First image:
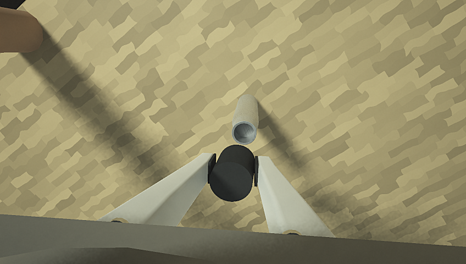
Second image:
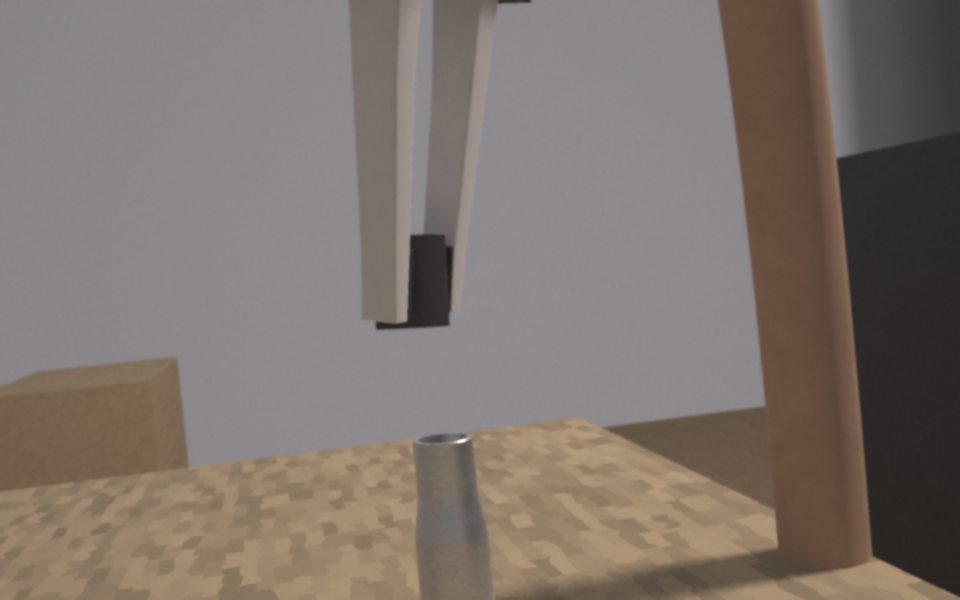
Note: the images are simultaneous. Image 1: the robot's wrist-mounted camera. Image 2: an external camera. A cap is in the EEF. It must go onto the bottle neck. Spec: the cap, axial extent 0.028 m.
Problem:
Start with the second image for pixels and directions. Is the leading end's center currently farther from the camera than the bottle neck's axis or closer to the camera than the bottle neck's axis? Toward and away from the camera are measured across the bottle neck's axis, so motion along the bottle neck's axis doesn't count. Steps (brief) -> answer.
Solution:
The second image: leading end at (413, 327), bottle neck at (442, 438)
The first image: leading end at (237, 161), bottle neck at (244, 133)
Let g be the gap along the axis, d the offset away from the second image's camera, and s the offset to the right in the second image
s ≈ -5.7 mm
In the second image it looks 34.5 mm out along the axis: 0.98 g + 0.17 d = 34.5
In the first image it looks -2.1 mm across the axis (right is positive): -0.83 d - 0.56 s = -2.1
Solving: g = 34.1 mm, d = 6.4 mm
Answer: farther
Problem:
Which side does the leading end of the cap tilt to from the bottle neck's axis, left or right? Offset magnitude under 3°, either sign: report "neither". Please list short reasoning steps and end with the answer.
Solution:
Leading end at (413, 327)
10 mm back along its center line: (411, 295)
If it were straight, that would be at (409, 295)
The difference has a component of 1.4 px right
At about 3.25 px/mm, that's 1.4 / 3.25 = 0.4 mm
Its tail end leans asin(0.4 / 10) = 2° that way, so its leading end points left
Answer: neither
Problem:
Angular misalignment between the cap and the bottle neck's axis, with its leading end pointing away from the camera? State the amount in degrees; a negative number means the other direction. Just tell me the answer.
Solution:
-3
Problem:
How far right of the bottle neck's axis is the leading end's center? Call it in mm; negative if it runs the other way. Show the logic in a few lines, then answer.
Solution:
Leading end at (413, 327), bottle neck at (442, 438)
Gap along the axis ≈ 33.9 mm
Pushed straight on, it lands at (423, 436)
Its miss has a component of 18.6 px left
Scale that way ≈ 3.27 px/mm
Offset = 18.6 / 3.27 = 5.7 mm
Answer: -5.7
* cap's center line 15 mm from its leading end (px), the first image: (233, 171)
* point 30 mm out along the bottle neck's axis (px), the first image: (242, 147)
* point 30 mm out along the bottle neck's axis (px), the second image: (433, 340)
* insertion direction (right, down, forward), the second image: [0.09, 0.99, 0.04]
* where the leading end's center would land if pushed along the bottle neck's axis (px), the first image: (239, 143)
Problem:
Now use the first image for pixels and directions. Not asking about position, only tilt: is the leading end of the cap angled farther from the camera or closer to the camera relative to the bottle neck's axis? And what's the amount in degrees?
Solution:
1° farther
